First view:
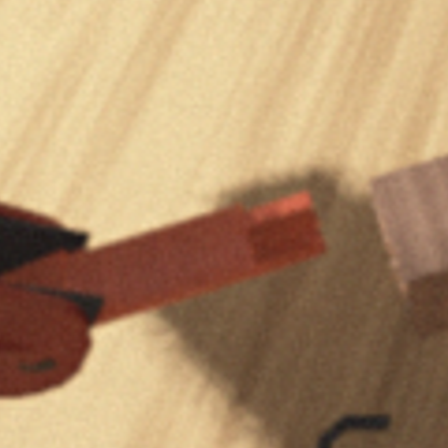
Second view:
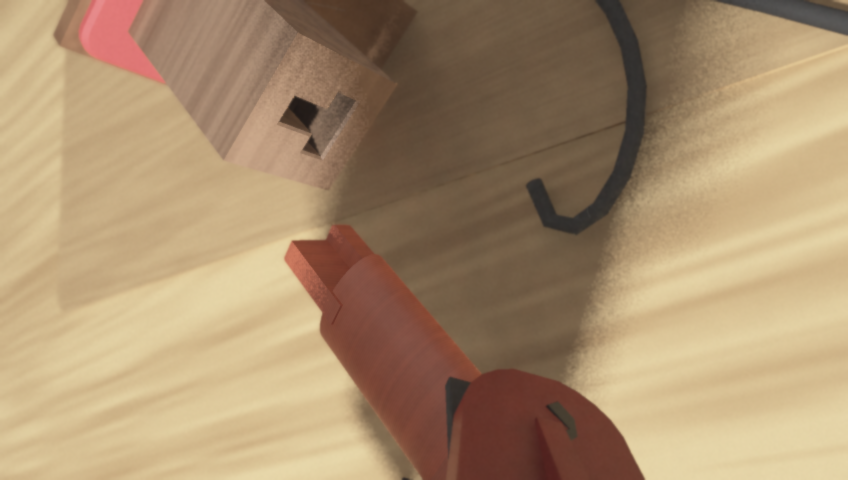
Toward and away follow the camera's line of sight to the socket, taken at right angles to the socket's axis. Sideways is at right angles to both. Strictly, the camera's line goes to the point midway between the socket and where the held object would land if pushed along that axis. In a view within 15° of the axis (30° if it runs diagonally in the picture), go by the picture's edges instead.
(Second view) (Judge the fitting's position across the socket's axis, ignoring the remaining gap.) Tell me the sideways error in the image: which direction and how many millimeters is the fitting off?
Left, 13.0 mm
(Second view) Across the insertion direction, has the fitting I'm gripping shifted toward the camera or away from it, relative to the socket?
It has shifted away from the camera.
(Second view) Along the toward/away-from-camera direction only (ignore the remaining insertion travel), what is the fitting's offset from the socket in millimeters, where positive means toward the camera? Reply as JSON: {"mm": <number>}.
{"mm": -10.8}
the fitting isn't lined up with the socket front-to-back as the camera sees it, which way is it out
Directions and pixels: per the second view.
back, away from the camera
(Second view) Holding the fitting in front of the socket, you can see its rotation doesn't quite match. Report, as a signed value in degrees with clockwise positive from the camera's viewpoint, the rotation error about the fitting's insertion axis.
-11 degrees
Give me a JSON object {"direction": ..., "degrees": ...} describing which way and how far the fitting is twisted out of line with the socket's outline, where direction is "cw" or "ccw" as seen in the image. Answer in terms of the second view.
{"direction": "ccw", "degrees": 11}
